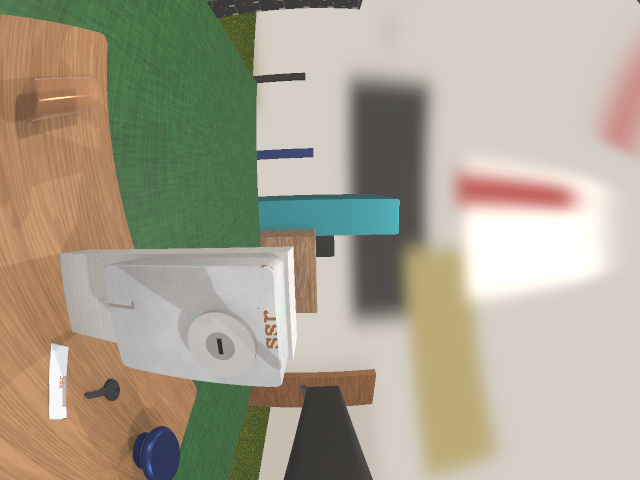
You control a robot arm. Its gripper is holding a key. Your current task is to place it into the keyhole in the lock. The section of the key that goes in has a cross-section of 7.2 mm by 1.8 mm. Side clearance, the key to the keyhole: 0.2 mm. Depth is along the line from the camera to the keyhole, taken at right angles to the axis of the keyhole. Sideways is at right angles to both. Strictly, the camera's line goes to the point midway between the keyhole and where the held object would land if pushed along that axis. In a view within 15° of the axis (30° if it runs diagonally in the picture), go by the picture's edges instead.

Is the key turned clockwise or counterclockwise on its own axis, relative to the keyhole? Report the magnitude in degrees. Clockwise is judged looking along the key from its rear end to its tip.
Counterclockwise, 1.5°

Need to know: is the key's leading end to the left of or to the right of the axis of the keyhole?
Right

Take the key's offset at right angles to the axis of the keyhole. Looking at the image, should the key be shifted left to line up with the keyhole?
Yes

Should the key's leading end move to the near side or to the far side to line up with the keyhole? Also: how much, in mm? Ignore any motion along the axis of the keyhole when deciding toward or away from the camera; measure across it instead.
Near side, 3.4 mm

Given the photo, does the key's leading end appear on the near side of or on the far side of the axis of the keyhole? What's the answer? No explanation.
Far side

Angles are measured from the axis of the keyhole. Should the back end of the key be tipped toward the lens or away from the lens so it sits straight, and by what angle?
Away from the lens, 16.6°

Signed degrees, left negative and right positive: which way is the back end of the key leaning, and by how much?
+12.4°

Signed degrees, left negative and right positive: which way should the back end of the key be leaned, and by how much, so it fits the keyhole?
-12.4°

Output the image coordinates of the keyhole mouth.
[220, 346]

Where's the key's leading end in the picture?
[302, 386]

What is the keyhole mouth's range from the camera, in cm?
11.6 cm

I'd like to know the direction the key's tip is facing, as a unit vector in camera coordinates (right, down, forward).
[-0.32, 0.13, 0.94]

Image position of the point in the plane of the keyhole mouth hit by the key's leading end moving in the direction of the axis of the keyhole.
[302, 384]

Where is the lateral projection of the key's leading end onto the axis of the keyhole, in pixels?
[218, 348]
